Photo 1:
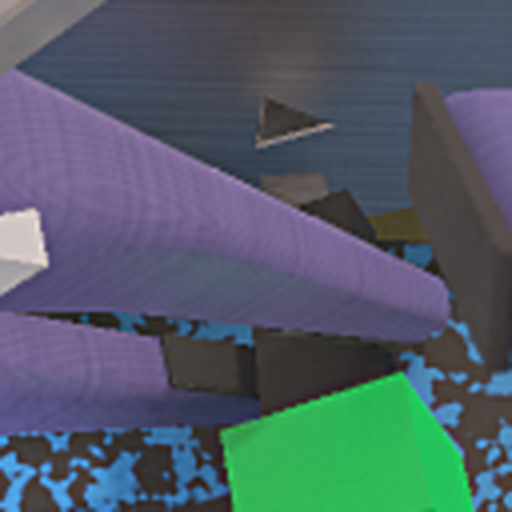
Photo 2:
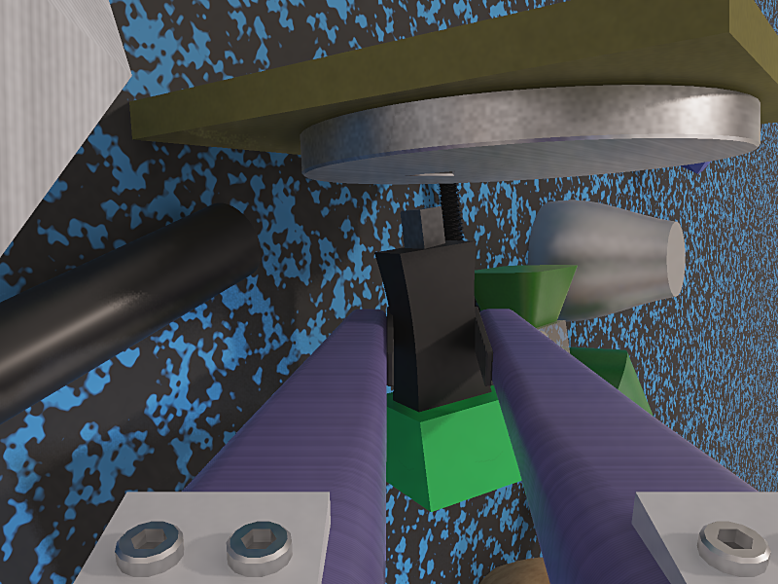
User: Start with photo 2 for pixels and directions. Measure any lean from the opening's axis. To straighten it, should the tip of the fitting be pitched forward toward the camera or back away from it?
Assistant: The tip should be pitched back away from the camera.

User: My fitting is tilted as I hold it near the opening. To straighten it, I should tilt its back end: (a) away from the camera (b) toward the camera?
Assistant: b

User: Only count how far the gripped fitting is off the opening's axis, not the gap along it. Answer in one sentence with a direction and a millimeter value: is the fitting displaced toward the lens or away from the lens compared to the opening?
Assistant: It is displaced 2.7 mm away from the lens.

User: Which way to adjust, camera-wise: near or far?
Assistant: Near.

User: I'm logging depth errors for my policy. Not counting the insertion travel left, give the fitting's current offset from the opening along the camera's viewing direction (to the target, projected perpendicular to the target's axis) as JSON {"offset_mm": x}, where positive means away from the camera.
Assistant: {"offset_mm": 2.7}

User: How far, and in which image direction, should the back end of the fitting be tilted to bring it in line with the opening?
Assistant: 4.1° to the left

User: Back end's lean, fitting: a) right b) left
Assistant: a

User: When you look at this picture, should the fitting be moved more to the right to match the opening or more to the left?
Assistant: right

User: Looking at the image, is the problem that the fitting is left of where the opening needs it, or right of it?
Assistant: It's left of it.

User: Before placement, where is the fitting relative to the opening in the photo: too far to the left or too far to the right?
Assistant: It's too far to the left.
